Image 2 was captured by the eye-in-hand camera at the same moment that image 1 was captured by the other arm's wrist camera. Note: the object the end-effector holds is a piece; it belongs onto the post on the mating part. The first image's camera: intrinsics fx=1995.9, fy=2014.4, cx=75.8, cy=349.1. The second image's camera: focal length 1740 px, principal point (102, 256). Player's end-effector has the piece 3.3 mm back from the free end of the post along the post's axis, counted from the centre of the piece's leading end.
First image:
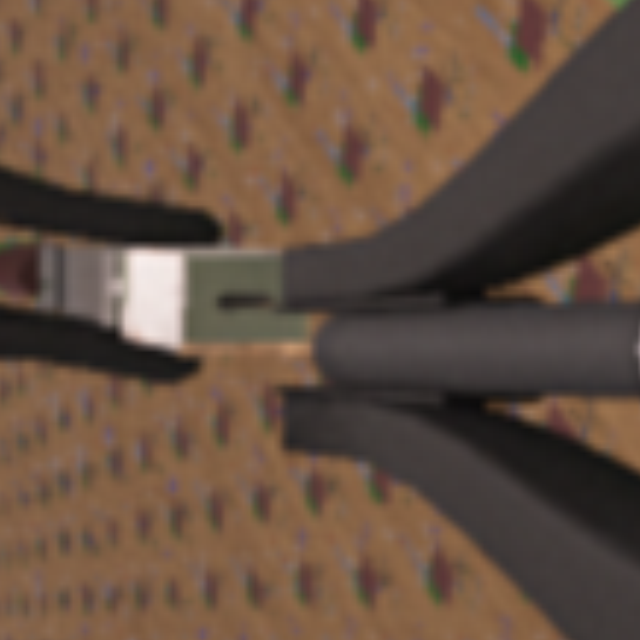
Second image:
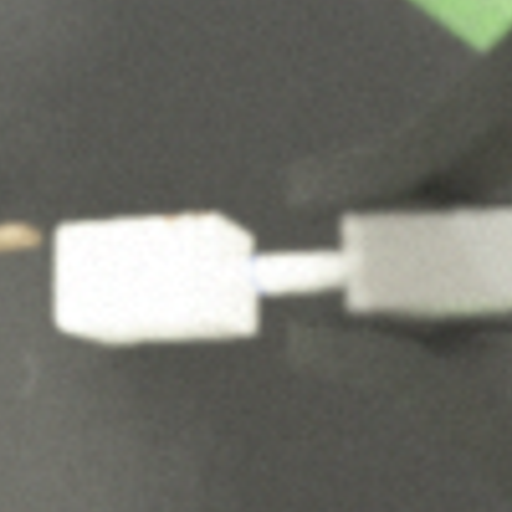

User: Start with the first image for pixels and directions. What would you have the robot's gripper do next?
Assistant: Swing the piece's tail end 5.1° toward the bottom of the picture and 4.8° away from the viewer, pivoting on its leading end. Move the piece 5 mm toward the bottom of the picture and 5 mm toward the viewer. Then slide it straight on.
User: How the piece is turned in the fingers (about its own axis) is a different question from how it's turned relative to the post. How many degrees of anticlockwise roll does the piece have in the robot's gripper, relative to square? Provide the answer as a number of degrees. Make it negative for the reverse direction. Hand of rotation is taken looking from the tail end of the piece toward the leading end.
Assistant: -7.7
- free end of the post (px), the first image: (206, 349)
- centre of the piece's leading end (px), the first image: (245, 301)
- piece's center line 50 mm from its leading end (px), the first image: (71, 275)
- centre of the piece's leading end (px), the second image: (83, 286)
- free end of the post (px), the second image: (30, 235)
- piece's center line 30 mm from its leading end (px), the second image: (398, 266)
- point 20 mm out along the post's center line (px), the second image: (241, 204)
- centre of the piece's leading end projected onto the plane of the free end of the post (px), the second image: (50, 290)
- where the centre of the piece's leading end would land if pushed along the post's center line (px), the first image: (257, 301)
